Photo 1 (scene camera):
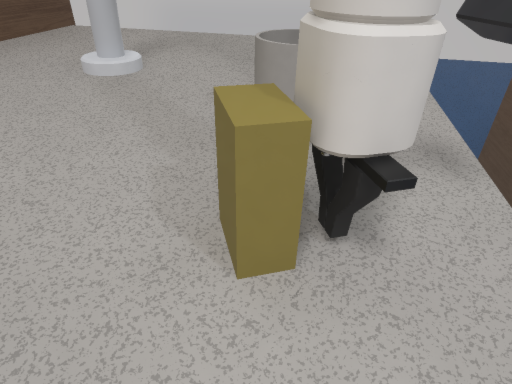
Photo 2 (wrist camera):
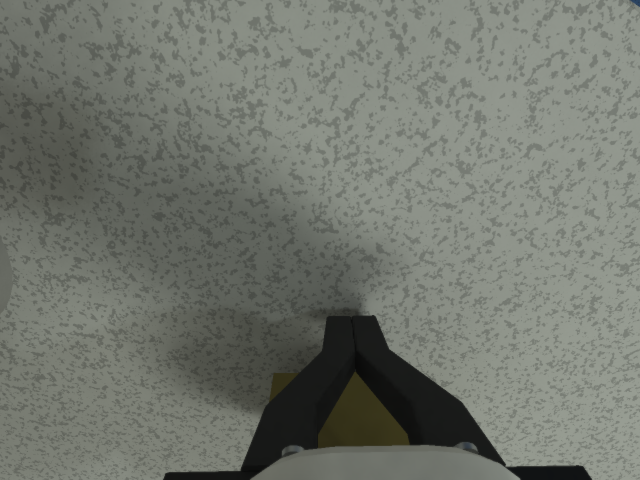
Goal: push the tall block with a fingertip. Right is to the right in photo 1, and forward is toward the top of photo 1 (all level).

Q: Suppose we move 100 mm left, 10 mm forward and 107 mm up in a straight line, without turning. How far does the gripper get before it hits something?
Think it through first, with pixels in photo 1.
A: Path of the gripper's tip: [332, 227] to [151, 36]
Height above the table: 8 mm to 114 mm
After 7 mm, the body of the gripper hits the tall block at [298, 128].
Answer: About 7 mm
